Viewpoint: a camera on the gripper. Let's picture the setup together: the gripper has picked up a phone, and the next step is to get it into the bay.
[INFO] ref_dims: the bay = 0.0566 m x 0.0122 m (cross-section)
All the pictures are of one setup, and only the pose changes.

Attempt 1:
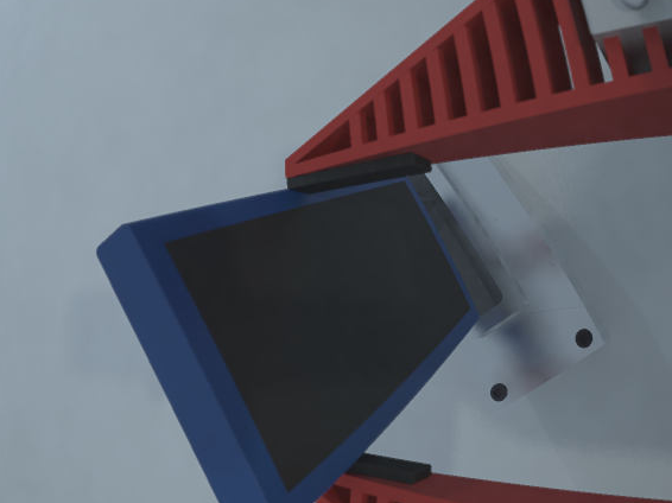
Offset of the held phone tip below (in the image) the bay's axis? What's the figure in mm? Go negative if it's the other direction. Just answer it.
5
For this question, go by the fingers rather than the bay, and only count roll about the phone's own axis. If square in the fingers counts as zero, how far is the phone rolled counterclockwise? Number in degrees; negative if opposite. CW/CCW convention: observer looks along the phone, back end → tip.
22
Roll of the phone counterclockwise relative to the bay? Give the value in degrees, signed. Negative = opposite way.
-9
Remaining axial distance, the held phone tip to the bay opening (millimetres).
20 mm

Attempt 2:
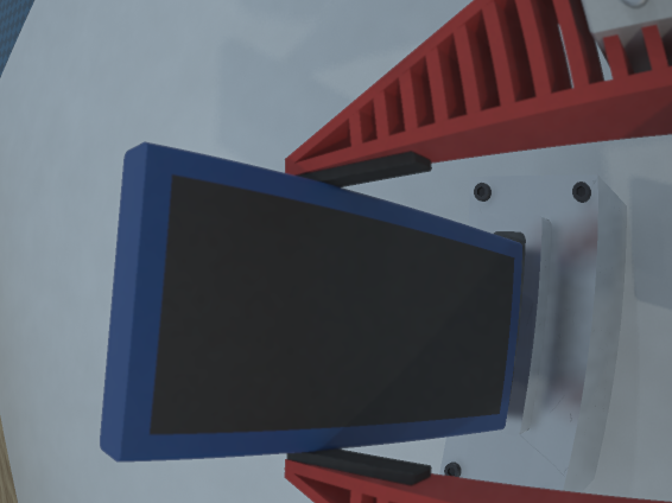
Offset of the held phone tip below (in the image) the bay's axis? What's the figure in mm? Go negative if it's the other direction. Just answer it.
4
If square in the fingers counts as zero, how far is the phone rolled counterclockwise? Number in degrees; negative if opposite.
-4
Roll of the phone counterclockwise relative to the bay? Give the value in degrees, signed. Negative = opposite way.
2
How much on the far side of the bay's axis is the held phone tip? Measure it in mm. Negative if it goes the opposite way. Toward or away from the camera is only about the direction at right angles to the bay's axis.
-3
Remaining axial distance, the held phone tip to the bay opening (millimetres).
9 mm

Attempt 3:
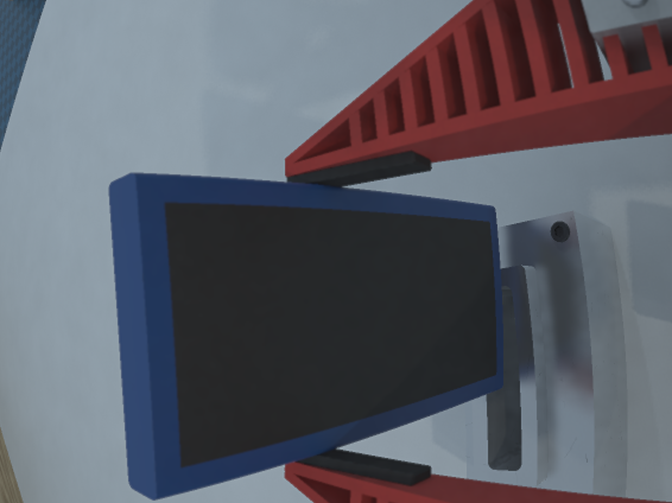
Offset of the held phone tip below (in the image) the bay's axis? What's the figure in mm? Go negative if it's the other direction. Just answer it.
-25
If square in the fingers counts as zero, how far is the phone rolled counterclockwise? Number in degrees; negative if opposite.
0
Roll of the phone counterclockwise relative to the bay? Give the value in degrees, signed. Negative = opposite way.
-6
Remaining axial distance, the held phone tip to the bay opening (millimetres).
5 mm

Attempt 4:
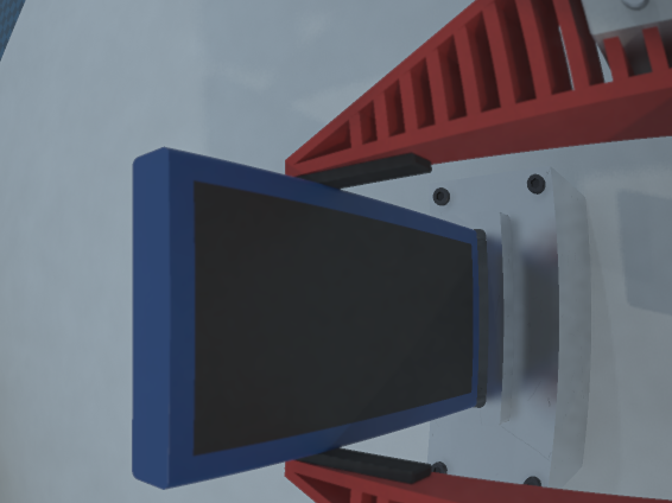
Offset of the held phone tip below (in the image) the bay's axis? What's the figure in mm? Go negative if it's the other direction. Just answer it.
0
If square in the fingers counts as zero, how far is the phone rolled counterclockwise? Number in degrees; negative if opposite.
0
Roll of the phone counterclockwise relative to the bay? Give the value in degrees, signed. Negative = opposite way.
0
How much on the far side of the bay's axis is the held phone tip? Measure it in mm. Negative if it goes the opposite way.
0
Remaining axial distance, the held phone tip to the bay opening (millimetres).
6 mm

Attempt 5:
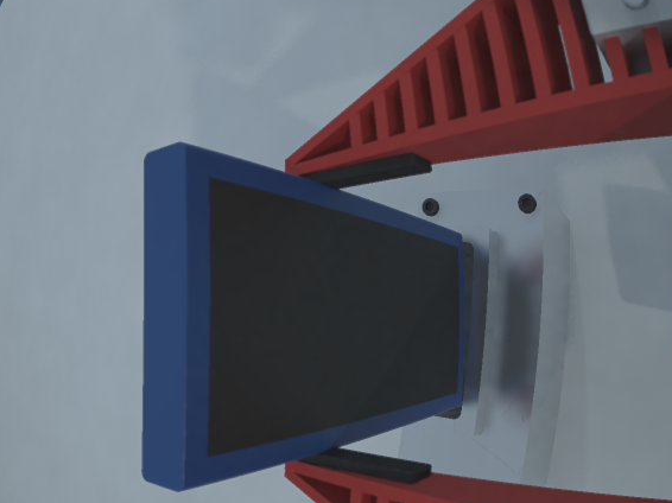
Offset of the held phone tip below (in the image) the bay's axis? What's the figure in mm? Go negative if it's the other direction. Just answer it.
-3
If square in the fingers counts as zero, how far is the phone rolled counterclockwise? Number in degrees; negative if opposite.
0
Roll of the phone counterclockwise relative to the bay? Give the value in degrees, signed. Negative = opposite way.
3
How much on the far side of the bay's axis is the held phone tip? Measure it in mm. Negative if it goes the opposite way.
0
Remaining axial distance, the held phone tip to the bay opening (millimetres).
4 mm
